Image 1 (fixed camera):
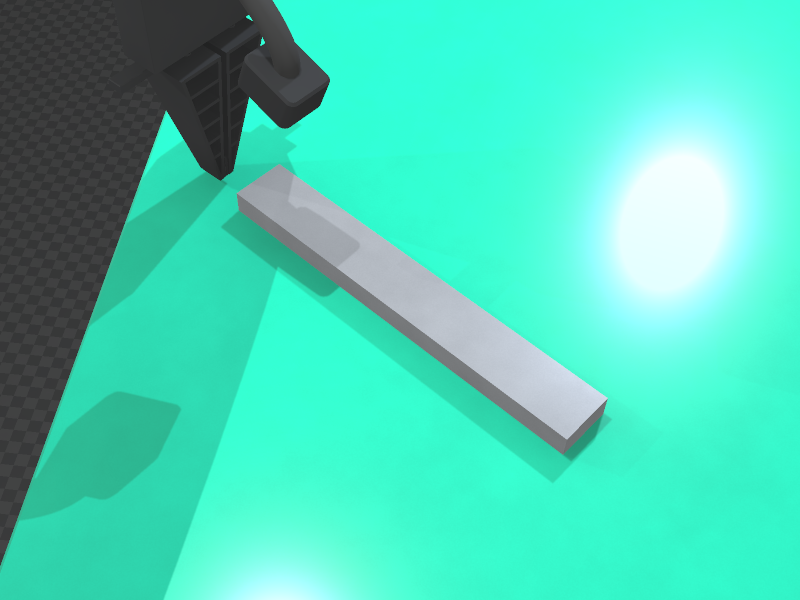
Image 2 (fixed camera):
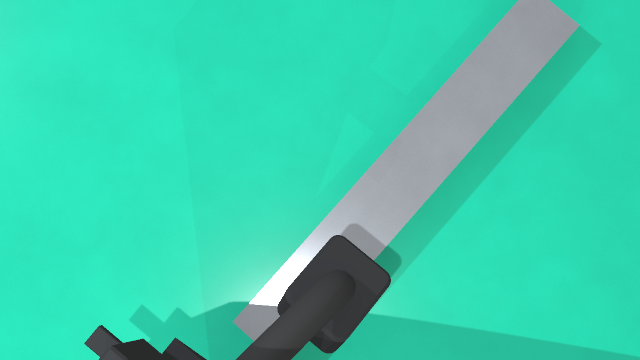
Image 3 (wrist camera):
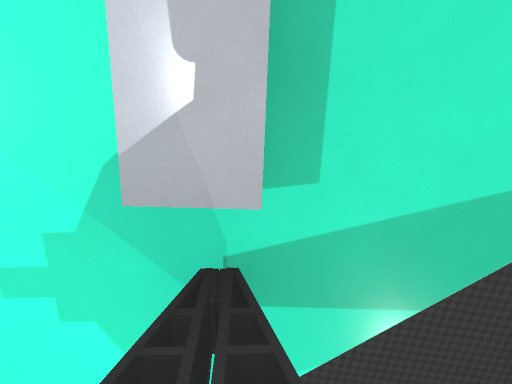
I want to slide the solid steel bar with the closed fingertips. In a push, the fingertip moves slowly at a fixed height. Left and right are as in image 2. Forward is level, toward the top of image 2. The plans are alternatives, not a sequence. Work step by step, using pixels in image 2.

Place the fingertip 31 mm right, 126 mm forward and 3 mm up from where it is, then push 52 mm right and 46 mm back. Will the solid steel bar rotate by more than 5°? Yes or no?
Center of mass: [409, 171]
Path: [286, 167] to [378, 248]
Looking along the push, its line passes 44 mm right of the center of mass.
Pushing on the right turns it counterclockwise.
Answer: Yes

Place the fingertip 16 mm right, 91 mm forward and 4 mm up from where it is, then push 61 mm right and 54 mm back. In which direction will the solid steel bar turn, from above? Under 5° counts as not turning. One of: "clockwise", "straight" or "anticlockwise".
Center of mass: [409, 171]
Path: [257, 229] to [368, 328]
Looking along the push, its line passes 81 mm right of the center of mass.
Pushing on the right turns it counterclockwise.
Answer: anticlockwise

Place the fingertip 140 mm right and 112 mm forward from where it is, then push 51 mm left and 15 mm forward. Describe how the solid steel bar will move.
Center of mass: [409, 171]
Path: [478, 194] to [388, 168]
Looking along the push, its line passes 1 mm left of the center of mass.
That leaves almost no lever to turn it.
Answer: It slides along with almost no turn.
